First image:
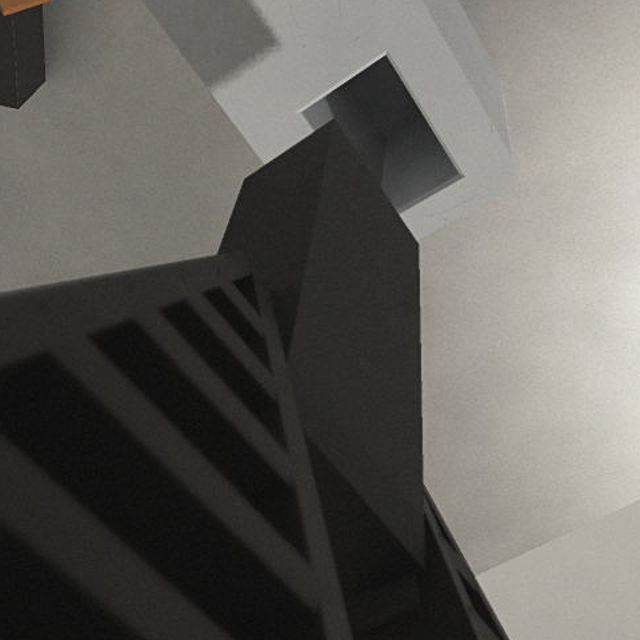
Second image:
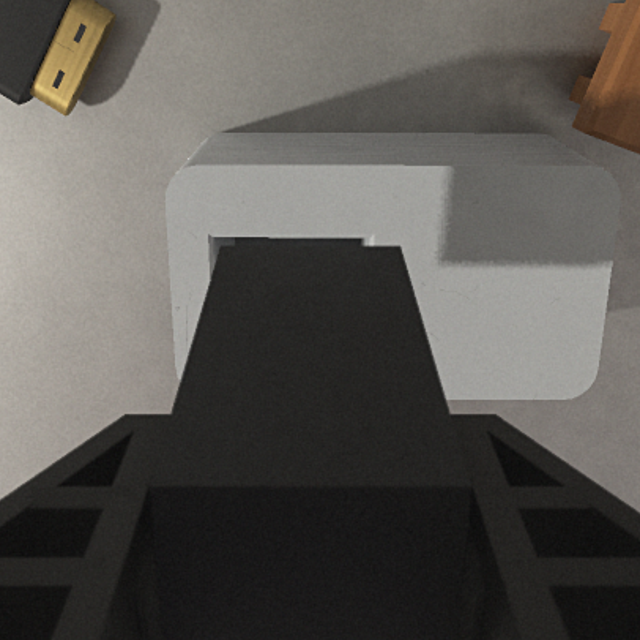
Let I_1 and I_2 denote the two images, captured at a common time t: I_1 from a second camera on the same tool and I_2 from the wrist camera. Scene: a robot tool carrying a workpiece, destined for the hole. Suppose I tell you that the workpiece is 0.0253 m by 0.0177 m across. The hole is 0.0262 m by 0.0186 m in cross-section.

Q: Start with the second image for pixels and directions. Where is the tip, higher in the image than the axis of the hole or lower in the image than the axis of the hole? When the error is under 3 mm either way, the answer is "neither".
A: Higher

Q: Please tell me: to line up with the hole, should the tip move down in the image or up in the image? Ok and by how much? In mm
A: Down, 5.3 mm

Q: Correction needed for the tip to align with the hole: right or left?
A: Left

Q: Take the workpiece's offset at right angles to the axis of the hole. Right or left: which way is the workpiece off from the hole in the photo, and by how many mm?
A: Right, 3.6 mm

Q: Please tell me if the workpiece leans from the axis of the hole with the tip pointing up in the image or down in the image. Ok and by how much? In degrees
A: Up, 2.3 degrees

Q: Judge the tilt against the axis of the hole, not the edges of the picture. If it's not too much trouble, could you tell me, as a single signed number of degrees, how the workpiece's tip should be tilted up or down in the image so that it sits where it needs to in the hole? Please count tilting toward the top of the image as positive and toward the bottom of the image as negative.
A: -2.3°
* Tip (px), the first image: (333, 212)
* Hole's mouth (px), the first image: (380, 145)
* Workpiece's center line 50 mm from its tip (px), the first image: (304, 393)
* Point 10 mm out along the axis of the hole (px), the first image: (377, 168)
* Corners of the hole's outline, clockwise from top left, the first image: (300, 113), (385, 56), (459, 175), (376, 223)
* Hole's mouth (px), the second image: (291, 293)
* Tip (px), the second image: (310, 306)
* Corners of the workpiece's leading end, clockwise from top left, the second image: (220, 245), (400, 245), (395, 364), (225, 364)
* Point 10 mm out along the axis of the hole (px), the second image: (289, 309)
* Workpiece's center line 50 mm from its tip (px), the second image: (310, 461)
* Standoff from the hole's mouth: 27.2 mm
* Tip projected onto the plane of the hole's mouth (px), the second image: (312, 262)
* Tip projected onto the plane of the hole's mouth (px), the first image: (346, 144)

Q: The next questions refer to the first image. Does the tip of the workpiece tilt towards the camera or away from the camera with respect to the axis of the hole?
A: Away

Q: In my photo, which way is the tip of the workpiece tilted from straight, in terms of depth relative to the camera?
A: Away from the camera

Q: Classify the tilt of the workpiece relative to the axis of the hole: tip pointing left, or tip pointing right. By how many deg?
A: Left, 1.2 degrees
